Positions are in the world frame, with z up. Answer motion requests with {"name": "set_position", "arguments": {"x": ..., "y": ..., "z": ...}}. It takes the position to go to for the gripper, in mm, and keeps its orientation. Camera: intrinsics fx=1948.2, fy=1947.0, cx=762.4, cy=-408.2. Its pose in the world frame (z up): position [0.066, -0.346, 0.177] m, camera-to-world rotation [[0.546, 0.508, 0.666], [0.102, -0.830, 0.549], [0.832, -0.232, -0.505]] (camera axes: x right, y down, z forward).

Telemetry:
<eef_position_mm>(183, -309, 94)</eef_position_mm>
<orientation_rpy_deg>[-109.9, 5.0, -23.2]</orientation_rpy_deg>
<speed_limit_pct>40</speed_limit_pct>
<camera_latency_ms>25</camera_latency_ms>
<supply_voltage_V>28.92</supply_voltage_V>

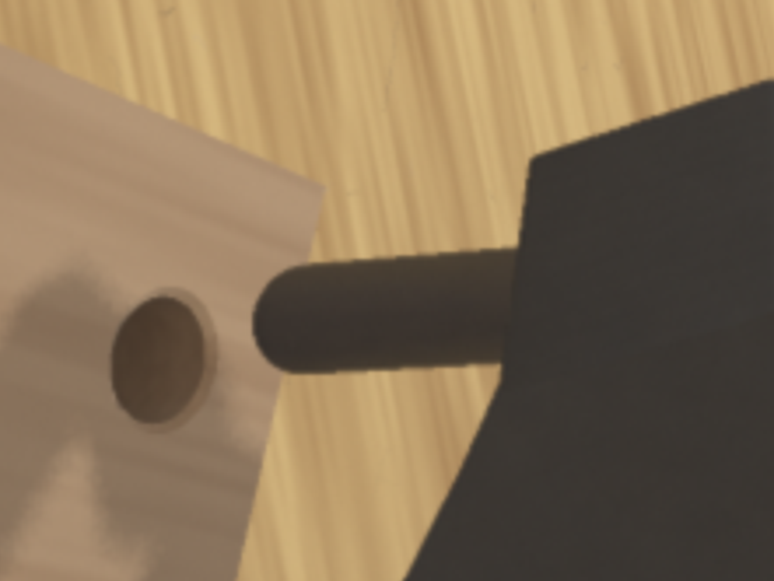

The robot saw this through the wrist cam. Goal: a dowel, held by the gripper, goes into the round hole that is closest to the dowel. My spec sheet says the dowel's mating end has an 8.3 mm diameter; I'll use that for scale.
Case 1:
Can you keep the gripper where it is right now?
{"name": "set_position", "arguments": {"x": 183, "y": -309, "z": 94}}

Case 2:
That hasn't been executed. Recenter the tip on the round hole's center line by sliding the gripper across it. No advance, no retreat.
{"name": "set_position", "arguments": {"x": 186, "y": -311, "z": 94}}
